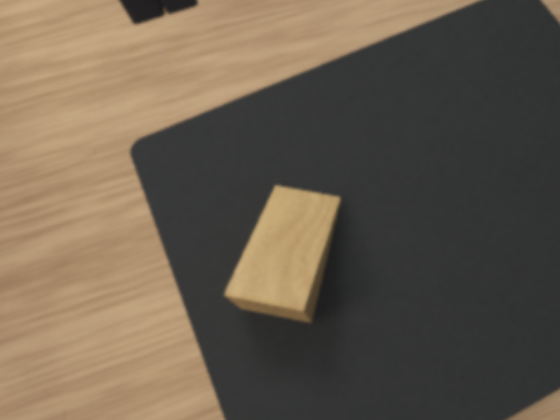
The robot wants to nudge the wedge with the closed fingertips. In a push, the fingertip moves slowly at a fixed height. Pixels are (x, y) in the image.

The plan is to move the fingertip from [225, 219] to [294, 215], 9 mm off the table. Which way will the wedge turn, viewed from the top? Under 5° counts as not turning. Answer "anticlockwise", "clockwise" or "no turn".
clockwise
